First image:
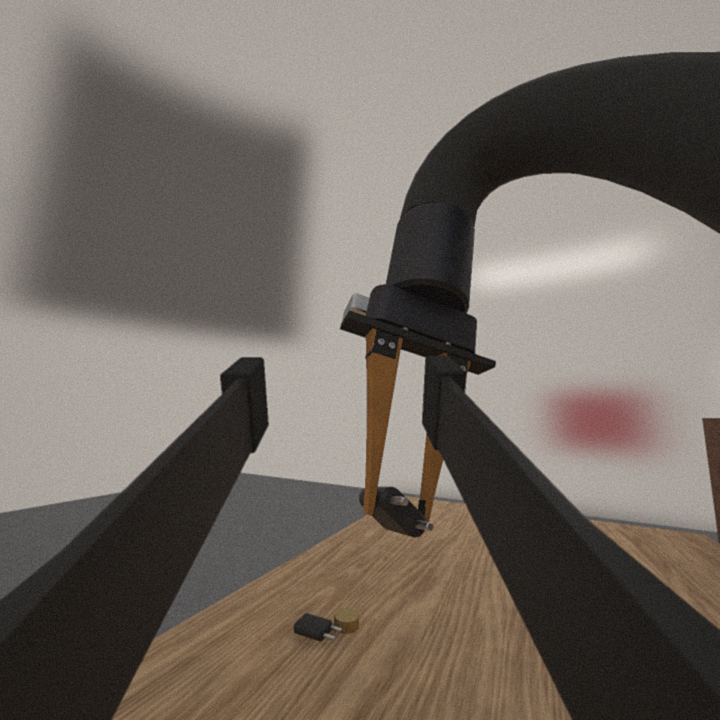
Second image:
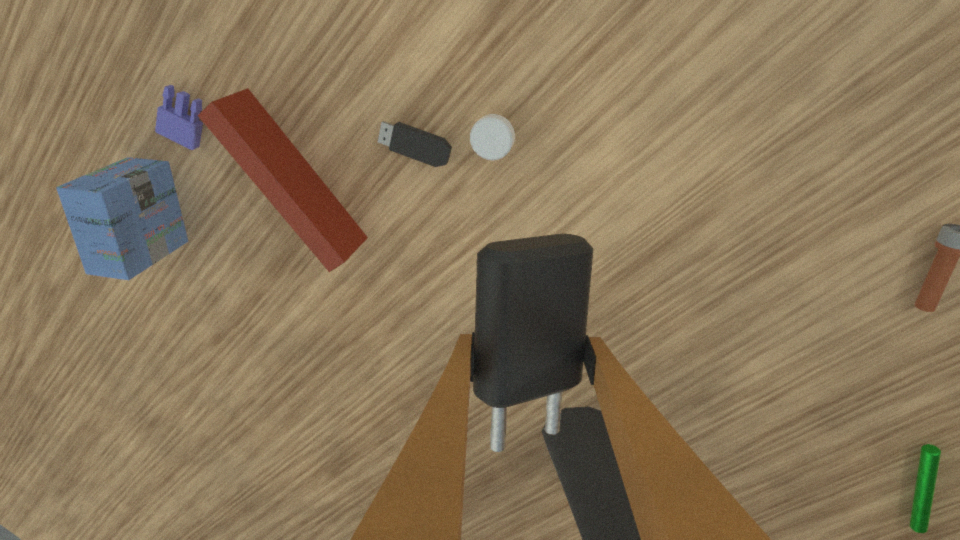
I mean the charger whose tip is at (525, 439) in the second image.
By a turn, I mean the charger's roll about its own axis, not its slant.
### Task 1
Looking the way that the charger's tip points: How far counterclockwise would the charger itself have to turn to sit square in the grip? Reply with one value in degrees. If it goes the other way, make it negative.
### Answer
-30.6
